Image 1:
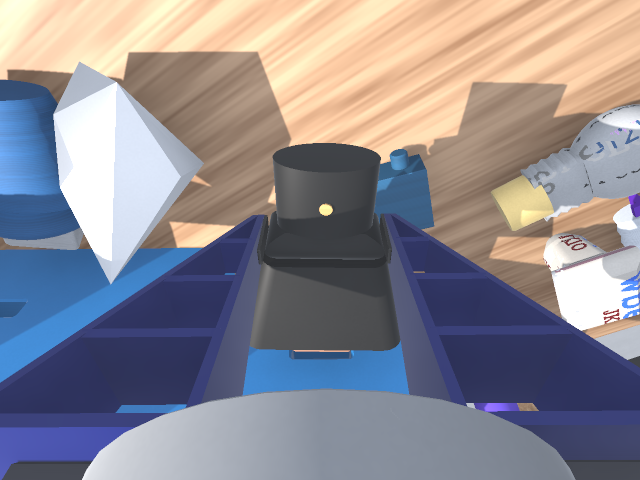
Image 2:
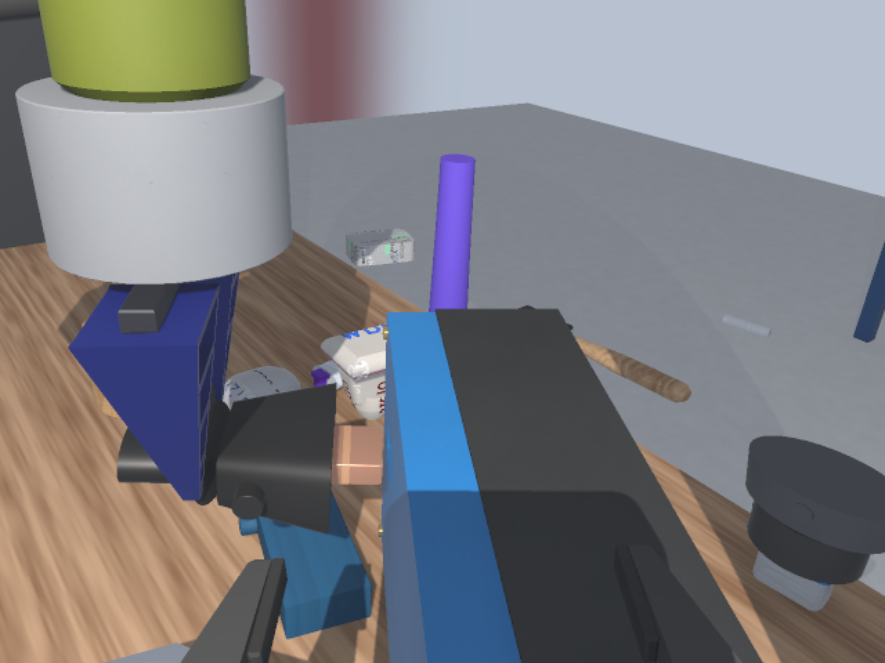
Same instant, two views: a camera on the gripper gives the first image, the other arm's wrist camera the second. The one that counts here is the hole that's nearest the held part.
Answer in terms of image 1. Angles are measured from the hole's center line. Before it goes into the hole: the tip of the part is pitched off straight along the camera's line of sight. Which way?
Away from the lens

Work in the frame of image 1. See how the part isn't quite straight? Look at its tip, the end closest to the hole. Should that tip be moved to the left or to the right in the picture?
Right
